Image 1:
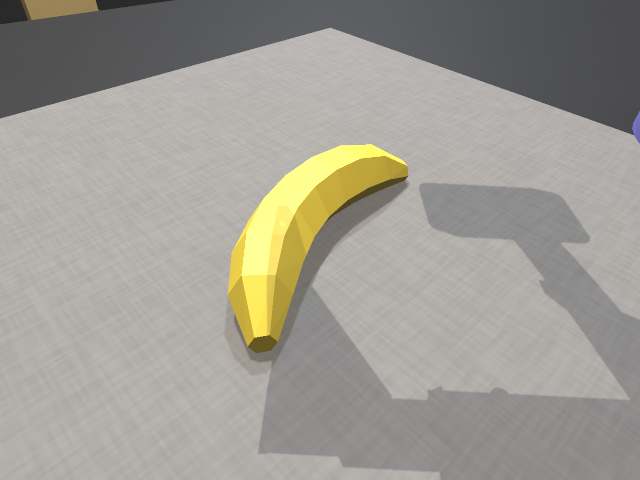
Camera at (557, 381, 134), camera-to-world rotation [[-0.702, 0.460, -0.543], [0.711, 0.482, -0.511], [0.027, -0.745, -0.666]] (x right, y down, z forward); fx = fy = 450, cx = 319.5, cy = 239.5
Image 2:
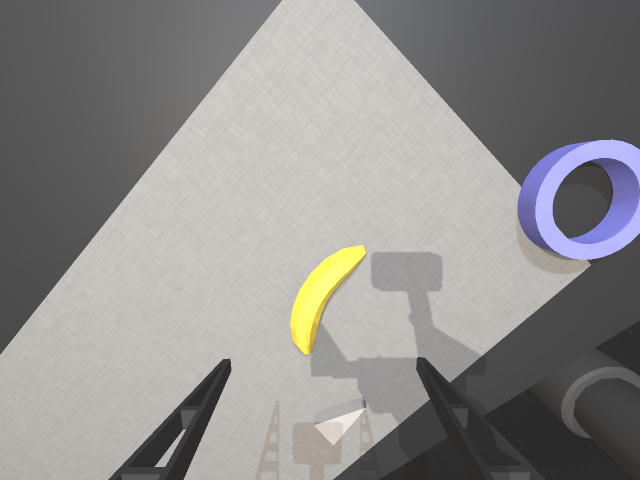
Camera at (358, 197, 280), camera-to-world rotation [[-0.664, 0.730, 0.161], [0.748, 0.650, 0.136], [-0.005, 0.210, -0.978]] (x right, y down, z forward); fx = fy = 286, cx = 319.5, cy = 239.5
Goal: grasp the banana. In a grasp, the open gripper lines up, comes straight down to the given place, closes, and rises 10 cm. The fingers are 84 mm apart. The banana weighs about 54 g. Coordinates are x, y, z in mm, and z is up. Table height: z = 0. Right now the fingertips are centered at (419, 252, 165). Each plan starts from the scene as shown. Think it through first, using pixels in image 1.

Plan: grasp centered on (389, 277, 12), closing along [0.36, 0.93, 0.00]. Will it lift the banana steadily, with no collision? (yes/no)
Open fingertips: (361, 127) and (452, 212)
Their height above the table: 12 mm
Way in: clear.
The fingers overlap it by 2 mm from their tips.
They meet a corner or a slope.
That's too steep for friction to hold.
Answer: no

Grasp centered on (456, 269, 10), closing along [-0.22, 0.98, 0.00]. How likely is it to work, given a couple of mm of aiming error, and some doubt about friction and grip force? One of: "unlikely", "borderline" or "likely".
Open fingertips: (218, 187) and (379, 256)
Their height above the table: 10 mm
Way in: clear.
The fingers overlap it by 16 mm from their tips.
Width at the pads: 29 mm
Once gripped, the pads press on it about 5° from head-on.
Weight: about 54 g
Center of mass: (311, 211), 8 mm horizontally from the middle of where it's gripped
The pads can hold that.
Answer: likely

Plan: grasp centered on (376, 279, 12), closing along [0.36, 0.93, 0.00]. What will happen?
Open fingertips: (379, 121) and (472, 203)
Their height above the table: 12 mm
Way in: clear.
Between the pads: nothing. They close 9 mm to the side of it.
Answer: The fingers miss it, and close on air.
